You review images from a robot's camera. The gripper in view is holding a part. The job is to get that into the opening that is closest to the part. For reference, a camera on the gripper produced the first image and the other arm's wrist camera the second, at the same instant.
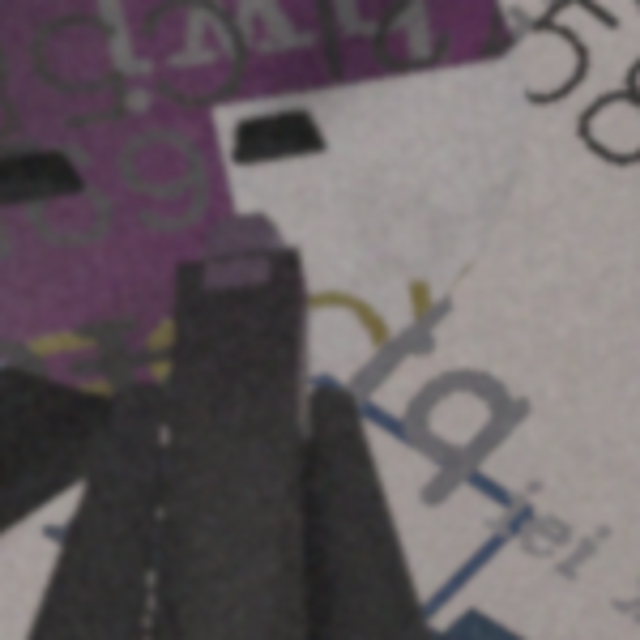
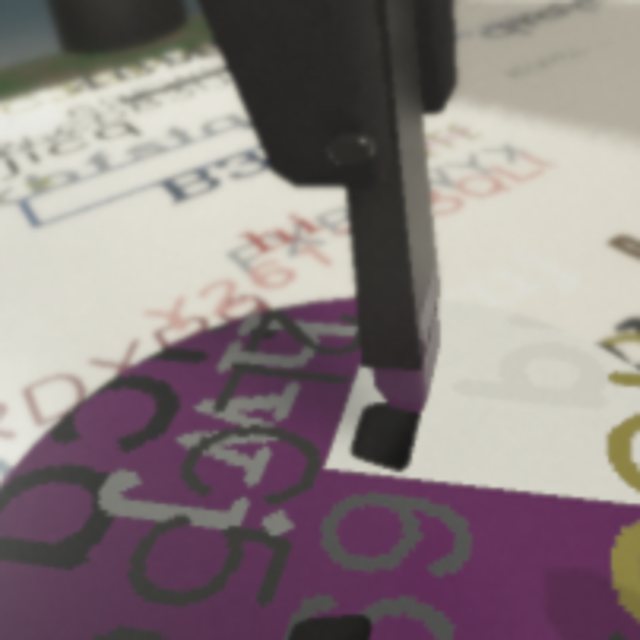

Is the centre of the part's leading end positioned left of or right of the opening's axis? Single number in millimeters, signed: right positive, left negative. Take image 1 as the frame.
-3
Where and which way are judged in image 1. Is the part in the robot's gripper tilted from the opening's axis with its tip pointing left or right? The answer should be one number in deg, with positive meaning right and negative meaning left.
1.8
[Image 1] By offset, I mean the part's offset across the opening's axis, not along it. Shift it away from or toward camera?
Toward
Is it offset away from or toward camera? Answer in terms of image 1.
Away
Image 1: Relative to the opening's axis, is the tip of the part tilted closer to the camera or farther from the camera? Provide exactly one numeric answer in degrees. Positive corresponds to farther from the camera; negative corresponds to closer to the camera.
3.5
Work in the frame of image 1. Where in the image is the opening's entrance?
(276, 137)
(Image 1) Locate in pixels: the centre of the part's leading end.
(243, 228)
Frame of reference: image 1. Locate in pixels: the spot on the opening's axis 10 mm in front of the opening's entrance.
(282, 229)
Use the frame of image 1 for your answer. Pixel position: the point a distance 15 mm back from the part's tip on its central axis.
(239, 391)
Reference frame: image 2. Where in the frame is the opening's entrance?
(386, 432)
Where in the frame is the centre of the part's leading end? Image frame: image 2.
(410, 388)
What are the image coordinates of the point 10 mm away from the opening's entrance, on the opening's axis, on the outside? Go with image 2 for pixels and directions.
(383, 316)
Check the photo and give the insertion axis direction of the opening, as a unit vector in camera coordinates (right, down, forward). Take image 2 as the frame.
[0.01, 0.92, 0.38]
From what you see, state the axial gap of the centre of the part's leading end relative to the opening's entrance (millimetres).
7
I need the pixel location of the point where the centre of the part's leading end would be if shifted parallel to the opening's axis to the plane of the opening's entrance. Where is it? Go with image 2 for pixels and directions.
(411, 465)
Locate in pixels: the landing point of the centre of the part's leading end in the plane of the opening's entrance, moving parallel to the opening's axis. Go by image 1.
(242, 168)
